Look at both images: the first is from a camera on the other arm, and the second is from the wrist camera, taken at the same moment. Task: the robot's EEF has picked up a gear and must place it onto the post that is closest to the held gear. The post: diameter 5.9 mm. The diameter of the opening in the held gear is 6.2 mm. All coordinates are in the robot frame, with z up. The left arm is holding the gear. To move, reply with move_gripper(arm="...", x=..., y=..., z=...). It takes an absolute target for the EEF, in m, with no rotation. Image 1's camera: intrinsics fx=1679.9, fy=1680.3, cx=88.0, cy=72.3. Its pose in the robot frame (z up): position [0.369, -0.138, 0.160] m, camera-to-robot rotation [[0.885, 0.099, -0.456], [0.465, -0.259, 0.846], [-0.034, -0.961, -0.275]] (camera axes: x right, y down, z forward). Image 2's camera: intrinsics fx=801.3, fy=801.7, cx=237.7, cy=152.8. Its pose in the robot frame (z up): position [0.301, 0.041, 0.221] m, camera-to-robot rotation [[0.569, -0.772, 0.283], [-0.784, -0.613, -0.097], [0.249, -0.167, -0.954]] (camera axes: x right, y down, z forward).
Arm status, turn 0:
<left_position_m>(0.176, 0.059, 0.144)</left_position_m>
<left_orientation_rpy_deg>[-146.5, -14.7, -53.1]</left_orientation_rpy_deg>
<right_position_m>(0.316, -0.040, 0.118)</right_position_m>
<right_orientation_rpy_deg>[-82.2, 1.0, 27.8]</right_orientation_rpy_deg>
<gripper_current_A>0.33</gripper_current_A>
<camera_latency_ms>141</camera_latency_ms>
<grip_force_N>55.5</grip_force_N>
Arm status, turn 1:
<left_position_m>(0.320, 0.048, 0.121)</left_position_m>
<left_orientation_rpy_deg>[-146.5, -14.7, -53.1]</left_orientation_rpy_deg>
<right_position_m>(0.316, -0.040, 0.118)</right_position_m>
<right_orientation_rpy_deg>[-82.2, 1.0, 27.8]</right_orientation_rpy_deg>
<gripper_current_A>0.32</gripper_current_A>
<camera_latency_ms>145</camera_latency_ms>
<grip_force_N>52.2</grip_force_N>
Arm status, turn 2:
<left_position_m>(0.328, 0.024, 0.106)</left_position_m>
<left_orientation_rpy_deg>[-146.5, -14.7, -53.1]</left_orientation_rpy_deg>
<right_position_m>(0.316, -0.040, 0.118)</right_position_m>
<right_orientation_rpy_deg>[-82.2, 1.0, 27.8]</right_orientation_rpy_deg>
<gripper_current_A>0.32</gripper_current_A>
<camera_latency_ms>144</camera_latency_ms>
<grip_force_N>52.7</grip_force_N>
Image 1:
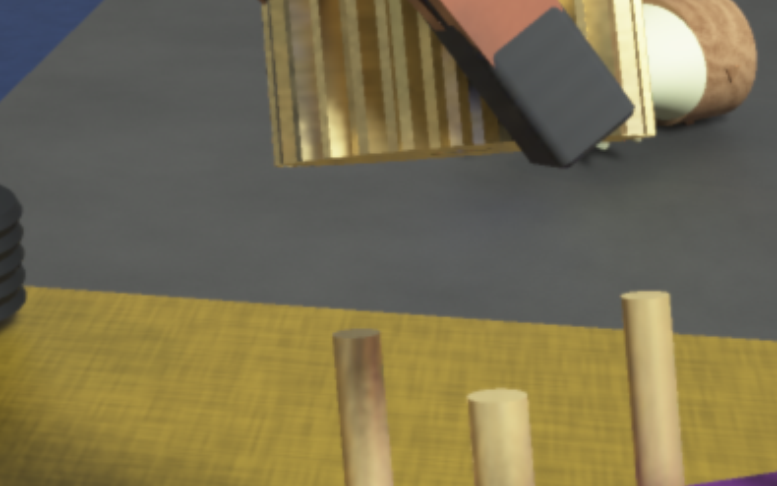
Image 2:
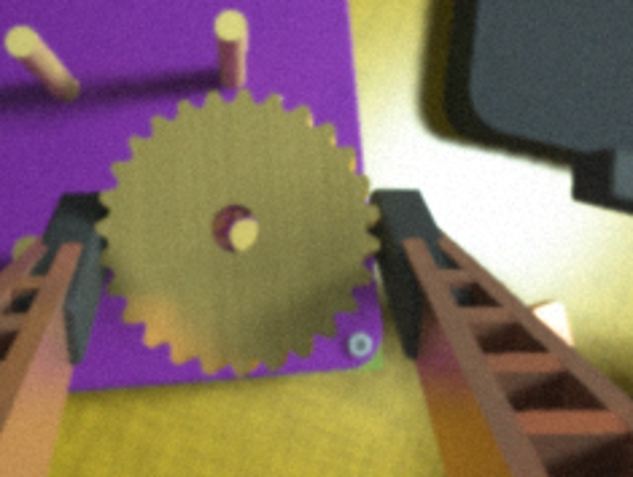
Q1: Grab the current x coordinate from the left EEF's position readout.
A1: 0.328
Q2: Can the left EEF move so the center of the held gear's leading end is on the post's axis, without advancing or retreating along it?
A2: move_gripper(arm="left", x=0.329, y=0.025, z=0.106)
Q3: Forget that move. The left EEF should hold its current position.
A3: move_gripper(arm="left", x=0.328, y=0.024, z=0.106)
